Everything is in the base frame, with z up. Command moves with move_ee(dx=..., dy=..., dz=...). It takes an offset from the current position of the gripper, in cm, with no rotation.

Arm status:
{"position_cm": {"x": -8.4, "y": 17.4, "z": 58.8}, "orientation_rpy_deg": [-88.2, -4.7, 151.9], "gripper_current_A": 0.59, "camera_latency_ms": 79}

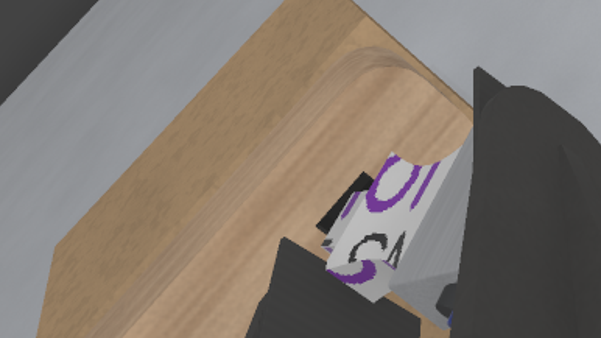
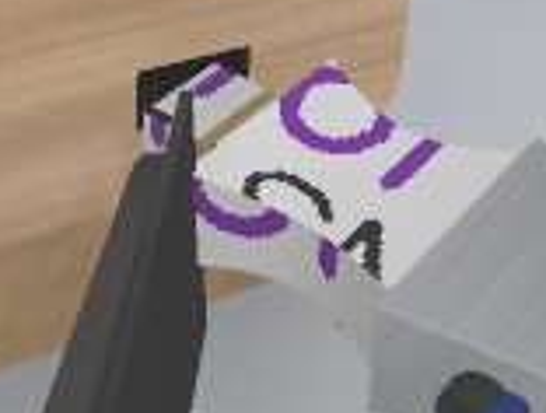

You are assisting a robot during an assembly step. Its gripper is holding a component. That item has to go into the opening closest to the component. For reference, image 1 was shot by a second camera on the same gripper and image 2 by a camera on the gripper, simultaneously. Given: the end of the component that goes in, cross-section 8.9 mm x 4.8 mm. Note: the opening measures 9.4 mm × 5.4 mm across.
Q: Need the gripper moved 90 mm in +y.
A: move_ee(dx=0.0, dy=9.0, dz=0.0)
